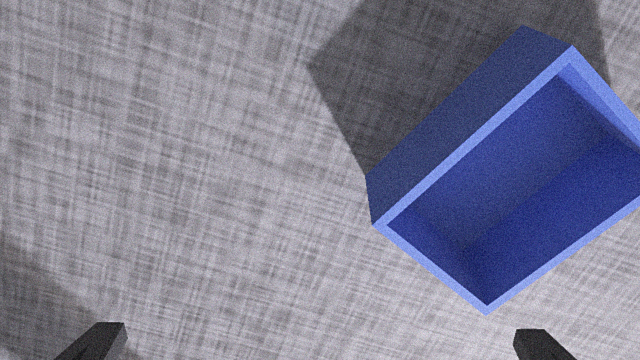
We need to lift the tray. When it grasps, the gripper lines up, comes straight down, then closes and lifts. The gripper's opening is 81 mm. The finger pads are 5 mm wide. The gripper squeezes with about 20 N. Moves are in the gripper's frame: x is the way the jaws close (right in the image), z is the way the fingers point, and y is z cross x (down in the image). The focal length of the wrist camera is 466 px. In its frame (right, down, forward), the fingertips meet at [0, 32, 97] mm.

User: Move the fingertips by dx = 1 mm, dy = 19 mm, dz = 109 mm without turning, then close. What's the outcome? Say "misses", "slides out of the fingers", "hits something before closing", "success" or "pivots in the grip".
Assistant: success

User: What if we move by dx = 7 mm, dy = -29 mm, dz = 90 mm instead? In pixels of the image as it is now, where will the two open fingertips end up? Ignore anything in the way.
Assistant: [229, 82] and [458, 83]
